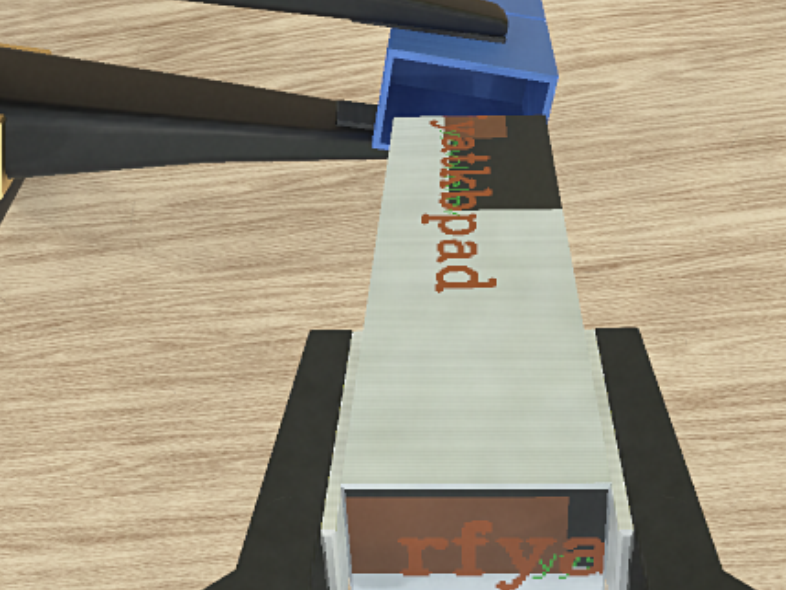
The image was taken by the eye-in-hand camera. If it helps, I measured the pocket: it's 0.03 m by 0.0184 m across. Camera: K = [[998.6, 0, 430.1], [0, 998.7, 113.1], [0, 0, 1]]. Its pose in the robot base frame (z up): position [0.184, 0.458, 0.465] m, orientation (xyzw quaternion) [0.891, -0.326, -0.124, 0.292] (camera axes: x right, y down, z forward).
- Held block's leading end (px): (470, 153)
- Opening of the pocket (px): (463, 113)
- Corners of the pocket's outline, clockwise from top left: (393, 57), (549, 82), (529, 167), (379, 143)
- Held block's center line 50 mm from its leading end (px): (472, 320)
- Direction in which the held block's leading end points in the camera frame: [0.03, -0.42, 0.91]
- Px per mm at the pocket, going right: 5.2
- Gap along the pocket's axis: 11.6 mm
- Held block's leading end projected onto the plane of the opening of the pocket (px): (469, 126)

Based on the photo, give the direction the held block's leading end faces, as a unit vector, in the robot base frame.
[-0.14, -0.15, -0.98]

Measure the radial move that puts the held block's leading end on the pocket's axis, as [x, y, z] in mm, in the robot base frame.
[0.7, 2.8, -0.6]

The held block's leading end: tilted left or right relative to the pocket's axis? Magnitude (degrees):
0°

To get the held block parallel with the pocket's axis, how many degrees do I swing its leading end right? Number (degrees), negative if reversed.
0

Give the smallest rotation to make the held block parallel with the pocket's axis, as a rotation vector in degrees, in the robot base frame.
[0, 0, 0]

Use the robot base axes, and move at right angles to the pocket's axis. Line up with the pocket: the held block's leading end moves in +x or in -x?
+x

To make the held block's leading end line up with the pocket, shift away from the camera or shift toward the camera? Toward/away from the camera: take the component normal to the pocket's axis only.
Toward

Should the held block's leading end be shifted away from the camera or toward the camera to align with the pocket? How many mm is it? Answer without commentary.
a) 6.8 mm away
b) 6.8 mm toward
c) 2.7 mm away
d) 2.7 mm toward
d

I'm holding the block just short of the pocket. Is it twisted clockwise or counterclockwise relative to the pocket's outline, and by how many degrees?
Counterclockwise, 11 degrees.
